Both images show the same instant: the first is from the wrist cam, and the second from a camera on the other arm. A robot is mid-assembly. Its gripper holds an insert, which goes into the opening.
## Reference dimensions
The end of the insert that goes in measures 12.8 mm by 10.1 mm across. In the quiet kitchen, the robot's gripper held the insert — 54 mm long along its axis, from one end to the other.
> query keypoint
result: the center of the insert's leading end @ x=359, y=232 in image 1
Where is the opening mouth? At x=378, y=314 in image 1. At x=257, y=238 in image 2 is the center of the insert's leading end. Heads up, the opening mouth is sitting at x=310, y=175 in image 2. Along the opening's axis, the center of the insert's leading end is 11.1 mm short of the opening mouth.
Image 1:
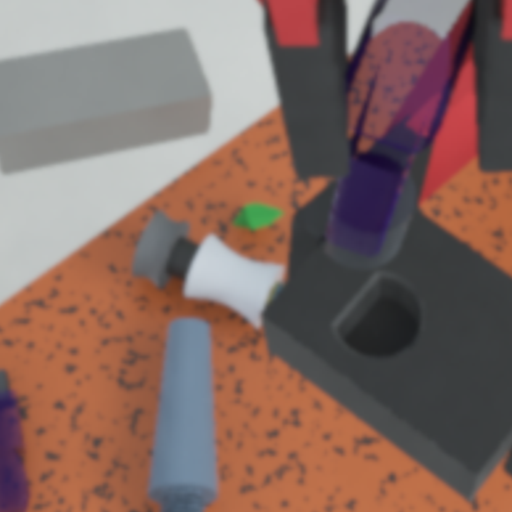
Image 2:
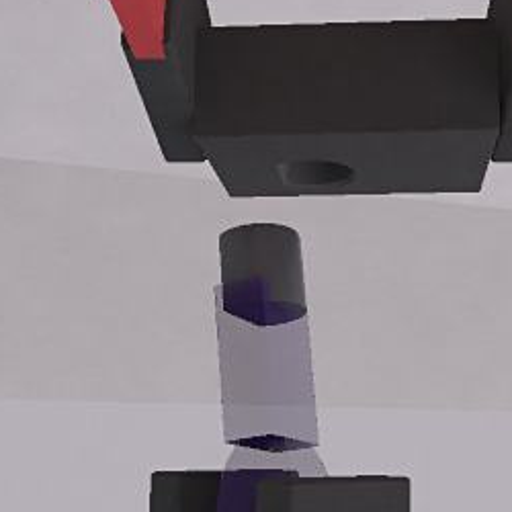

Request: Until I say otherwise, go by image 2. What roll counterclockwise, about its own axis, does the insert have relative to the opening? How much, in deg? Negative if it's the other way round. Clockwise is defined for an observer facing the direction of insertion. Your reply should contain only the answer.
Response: 20
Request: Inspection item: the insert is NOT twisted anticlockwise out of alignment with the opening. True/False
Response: False
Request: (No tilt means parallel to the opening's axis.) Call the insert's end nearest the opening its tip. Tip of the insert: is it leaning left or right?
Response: Left.
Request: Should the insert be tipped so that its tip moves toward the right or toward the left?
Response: Its tip should move toward the right.
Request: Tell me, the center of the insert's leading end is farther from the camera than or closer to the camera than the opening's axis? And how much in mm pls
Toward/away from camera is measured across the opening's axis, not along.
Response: closer, 4.0 mm
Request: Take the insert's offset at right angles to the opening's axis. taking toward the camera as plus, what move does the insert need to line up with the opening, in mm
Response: -4.0 mm
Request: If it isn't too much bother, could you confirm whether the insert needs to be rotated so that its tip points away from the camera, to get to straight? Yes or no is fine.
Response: No
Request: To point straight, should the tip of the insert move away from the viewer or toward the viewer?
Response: toward
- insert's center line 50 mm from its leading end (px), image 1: x=421, y=16
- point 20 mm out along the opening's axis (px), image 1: x=379, y=259
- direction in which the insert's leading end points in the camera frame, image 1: [-0.17, 0.36, 0.92]
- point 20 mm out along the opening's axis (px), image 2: x=310, y=302
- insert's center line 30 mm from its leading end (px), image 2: x=273, y=436
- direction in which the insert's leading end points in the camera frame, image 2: [-0.10, -0.96, 0.25]
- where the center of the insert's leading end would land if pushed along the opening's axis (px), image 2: x=257, y=166
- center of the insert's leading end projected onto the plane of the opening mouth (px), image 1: x=359, y=264
